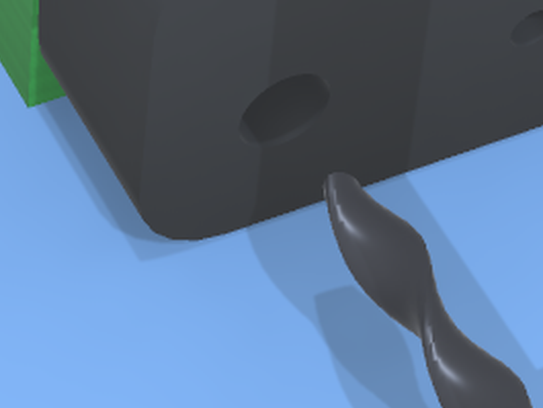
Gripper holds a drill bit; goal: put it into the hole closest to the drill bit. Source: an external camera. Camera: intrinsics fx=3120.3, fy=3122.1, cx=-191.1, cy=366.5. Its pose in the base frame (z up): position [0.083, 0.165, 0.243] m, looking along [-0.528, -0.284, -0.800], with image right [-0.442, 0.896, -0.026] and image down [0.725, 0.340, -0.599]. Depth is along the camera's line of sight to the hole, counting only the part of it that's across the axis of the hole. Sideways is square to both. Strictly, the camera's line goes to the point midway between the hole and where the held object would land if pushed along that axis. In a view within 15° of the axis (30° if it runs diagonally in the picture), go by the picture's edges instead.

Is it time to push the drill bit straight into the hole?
Yes. It's lined up and straight, so slide it straight in.

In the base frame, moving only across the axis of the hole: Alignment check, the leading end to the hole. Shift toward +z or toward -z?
-z

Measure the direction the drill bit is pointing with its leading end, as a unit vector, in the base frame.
[-0.66, -0.75, 0.00]

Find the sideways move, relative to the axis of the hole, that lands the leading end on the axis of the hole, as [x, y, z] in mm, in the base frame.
[0.0, 0.0, -0.8]

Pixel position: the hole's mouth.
x=284, y=111

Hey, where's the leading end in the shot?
x=342, y=190

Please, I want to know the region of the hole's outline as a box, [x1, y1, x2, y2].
[239, 74, 329, 147]

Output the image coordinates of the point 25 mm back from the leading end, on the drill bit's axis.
x=476, y=387

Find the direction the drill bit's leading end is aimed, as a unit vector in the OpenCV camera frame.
[-0.38, -0.73, 0.57]

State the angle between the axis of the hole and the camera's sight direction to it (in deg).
56°

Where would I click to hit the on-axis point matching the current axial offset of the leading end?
x=341, y=196

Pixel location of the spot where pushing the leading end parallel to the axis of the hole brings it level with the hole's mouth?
x=285, y=105
